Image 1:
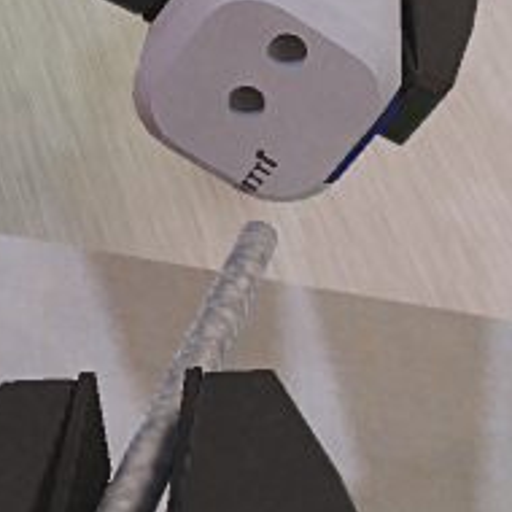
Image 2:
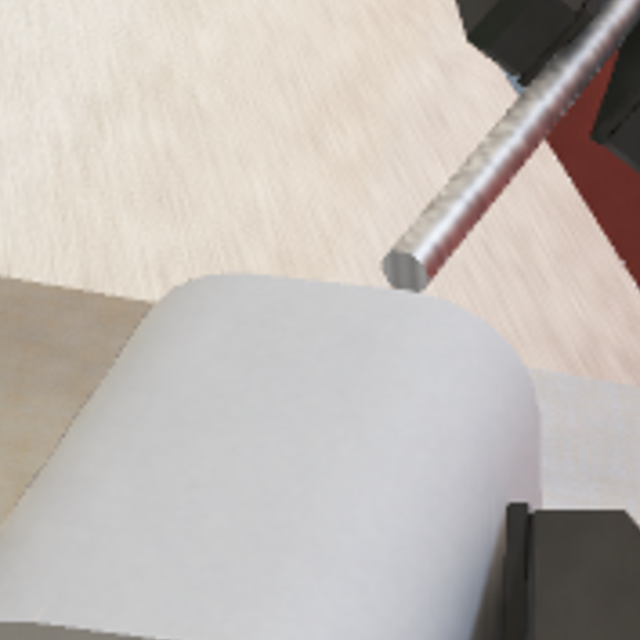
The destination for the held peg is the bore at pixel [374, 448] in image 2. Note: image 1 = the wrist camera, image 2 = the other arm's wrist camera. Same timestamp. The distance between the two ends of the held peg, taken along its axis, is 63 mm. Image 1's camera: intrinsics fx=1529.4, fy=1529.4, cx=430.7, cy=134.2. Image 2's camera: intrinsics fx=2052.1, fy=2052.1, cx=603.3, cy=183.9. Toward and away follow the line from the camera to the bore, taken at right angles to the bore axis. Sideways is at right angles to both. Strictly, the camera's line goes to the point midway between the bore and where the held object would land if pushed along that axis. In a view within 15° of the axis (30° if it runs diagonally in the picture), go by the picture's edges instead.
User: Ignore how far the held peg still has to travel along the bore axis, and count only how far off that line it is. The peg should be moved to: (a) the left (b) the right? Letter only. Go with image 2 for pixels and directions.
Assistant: b
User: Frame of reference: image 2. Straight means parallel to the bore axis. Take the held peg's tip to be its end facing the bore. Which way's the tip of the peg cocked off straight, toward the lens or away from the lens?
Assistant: Away
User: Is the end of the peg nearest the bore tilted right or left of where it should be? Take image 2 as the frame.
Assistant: left
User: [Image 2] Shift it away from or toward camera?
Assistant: Toward
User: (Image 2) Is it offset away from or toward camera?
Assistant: Away
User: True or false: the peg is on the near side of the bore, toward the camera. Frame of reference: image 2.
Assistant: False
